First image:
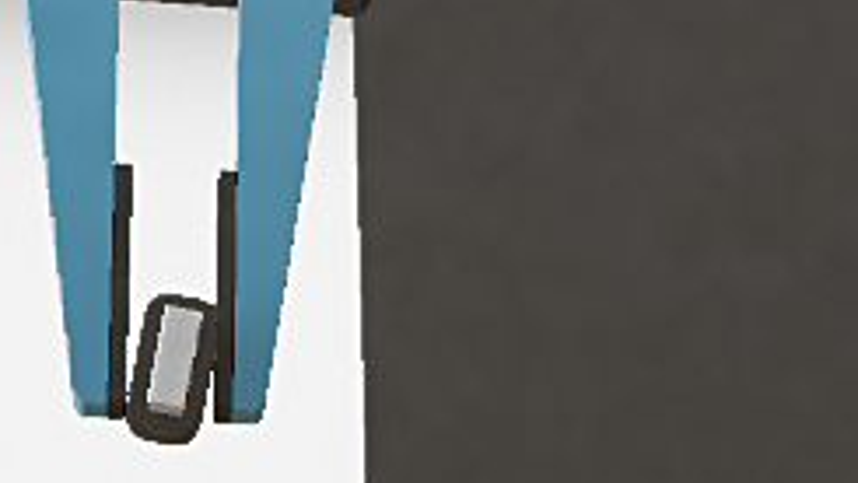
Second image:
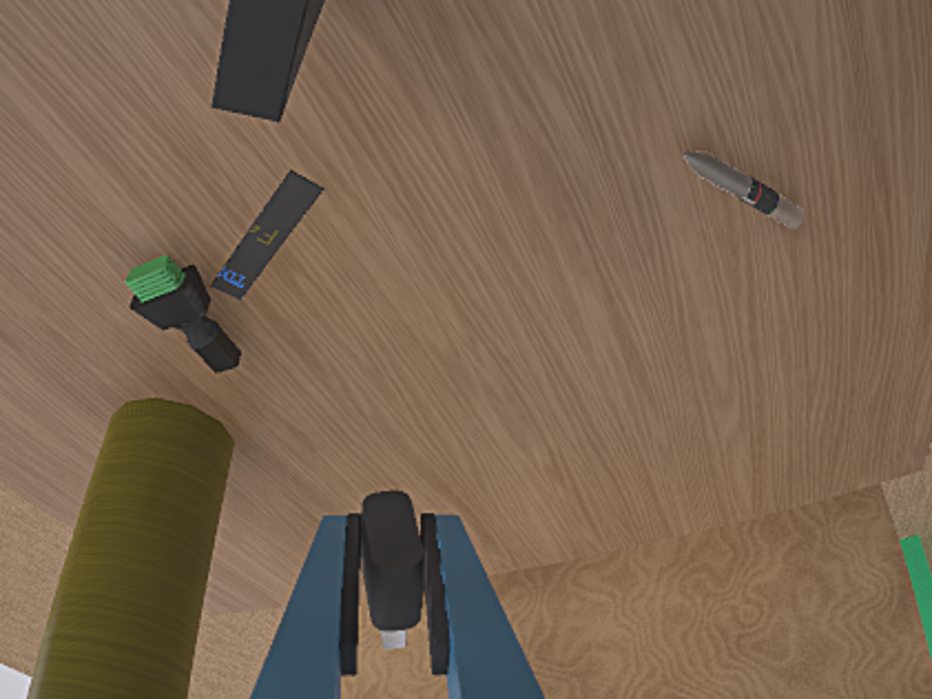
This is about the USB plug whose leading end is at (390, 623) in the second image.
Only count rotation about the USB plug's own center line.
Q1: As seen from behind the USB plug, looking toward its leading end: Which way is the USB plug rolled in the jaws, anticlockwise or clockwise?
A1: Anticlockwise
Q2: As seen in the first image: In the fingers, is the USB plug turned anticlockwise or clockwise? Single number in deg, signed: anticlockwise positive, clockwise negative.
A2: -9
